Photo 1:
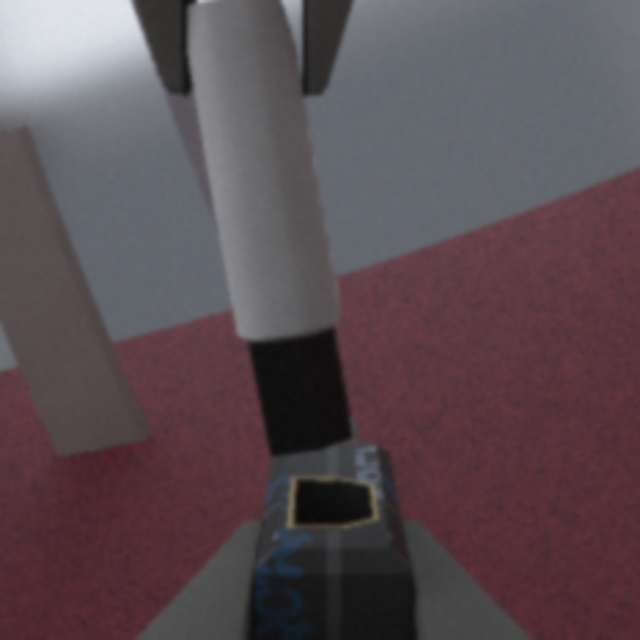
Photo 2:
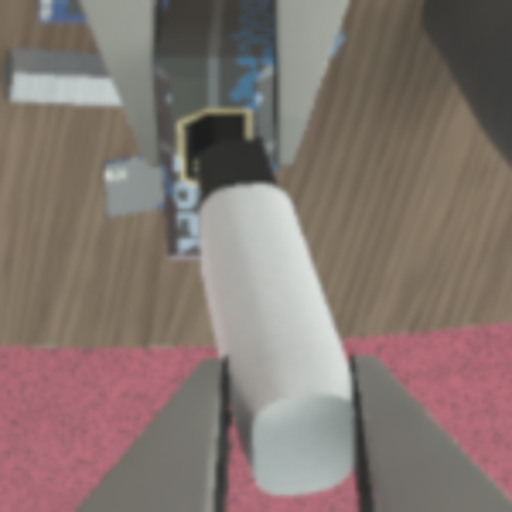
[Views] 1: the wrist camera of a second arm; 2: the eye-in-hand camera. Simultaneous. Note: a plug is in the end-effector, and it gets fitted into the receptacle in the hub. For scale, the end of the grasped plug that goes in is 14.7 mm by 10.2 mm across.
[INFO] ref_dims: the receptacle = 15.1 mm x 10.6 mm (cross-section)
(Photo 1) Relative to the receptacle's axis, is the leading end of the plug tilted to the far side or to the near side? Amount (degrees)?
Near side, 1 degree

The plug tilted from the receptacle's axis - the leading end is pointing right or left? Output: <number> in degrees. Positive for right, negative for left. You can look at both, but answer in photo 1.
10

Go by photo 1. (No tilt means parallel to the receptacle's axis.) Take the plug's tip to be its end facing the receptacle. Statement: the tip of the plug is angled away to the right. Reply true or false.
true

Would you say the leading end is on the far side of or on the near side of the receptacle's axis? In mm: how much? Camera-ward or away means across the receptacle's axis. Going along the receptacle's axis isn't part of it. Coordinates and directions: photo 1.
Near side, 2.2 mm

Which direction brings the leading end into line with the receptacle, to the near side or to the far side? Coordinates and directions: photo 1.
Far side
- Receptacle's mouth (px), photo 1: (333, 501)
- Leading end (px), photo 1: (312, 431)
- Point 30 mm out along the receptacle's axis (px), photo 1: (333, 295)
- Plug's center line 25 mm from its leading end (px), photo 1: (278, 250)
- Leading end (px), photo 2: (229, 179)
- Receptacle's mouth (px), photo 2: (215, 151)
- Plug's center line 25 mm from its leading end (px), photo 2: (256, 279)
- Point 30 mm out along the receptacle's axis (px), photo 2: (207, 261)
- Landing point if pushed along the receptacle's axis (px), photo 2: (231, 140)
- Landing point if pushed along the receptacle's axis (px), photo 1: (313, 508)
